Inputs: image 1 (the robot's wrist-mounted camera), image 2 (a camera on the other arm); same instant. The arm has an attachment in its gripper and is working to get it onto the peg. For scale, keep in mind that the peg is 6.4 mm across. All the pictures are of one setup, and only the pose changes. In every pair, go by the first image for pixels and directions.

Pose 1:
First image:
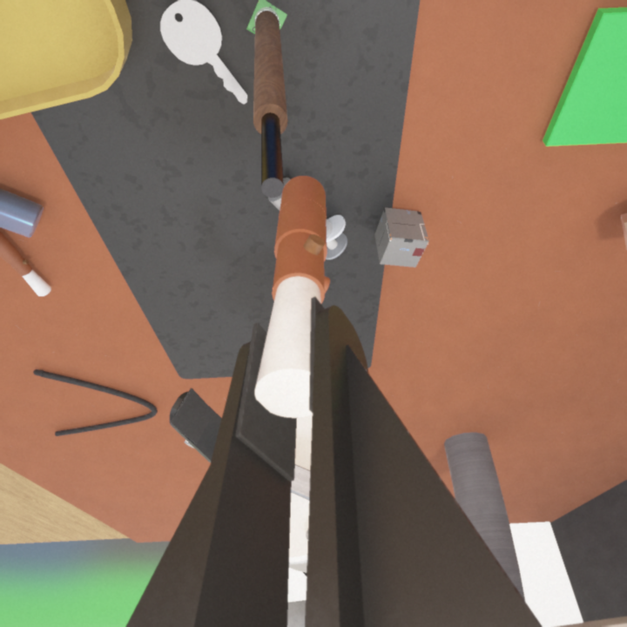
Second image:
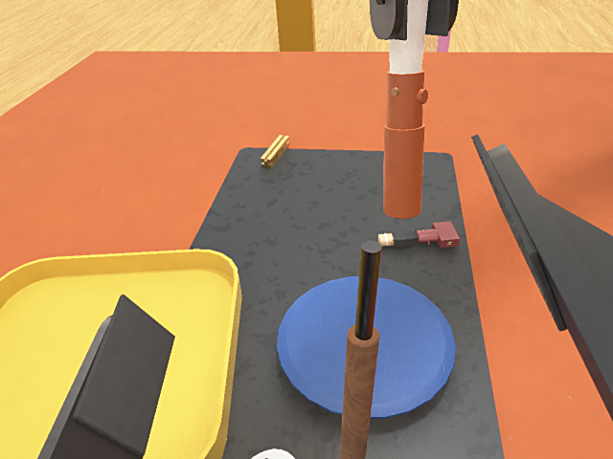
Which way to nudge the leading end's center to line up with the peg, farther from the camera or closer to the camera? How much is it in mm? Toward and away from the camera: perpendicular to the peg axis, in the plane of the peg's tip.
4.3 mm farther

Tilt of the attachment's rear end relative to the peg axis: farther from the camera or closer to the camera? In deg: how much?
9° closer
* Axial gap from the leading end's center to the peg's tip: 11.0 mm

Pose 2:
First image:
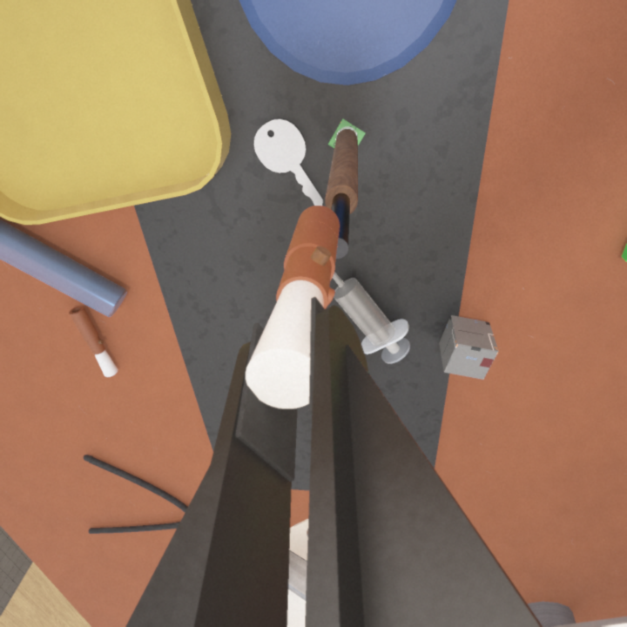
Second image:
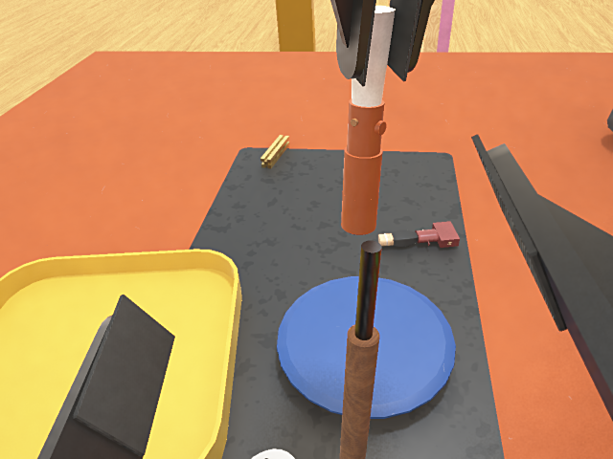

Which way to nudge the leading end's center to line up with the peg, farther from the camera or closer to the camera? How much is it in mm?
6.8 mm farther

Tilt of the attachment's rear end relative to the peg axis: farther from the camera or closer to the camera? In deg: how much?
2° closer
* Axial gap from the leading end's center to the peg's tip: 2.0 mm
